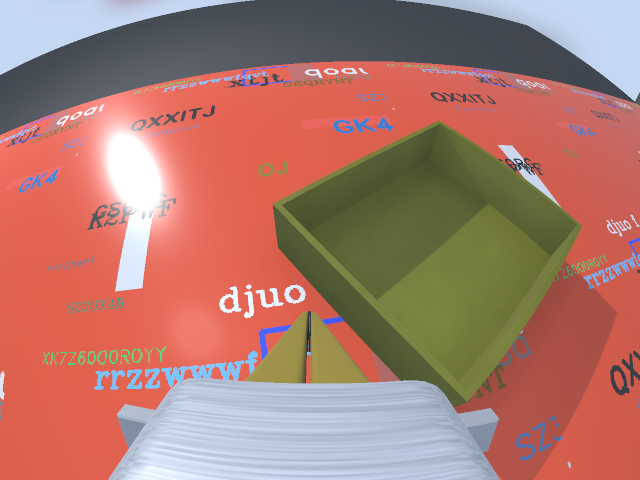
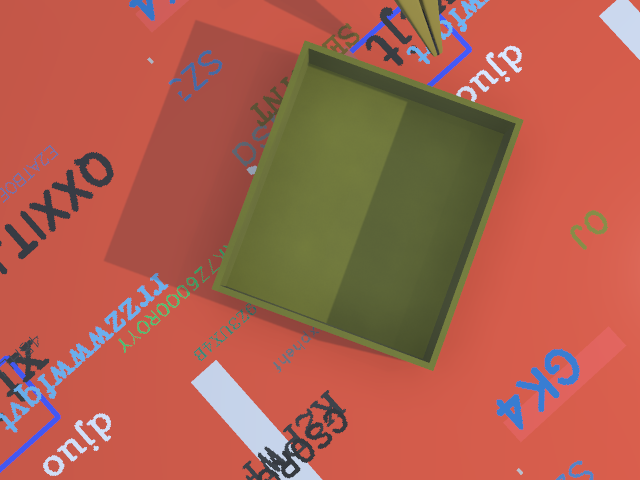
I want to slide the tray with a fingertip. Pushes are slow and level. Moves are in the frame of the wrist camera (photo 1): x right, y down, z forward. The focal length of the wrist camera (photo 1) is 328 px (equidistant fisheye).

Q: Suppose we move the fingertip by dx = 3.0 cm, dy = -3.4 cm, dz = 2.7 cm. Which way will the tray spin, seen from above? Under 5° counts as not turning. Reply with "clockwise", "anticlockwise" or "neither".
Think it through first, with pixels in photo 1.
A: The push goes from [309, 315] to [363, 246].
In photo 1, it goes mostly up.
The center of mass is at [441, 243]. Projected to the push's height, it's at [451, 224].
The push's line passes left of the center of mass.
Pushing up, left of the center of mass, turns it clockwise.
Answer: clockwise
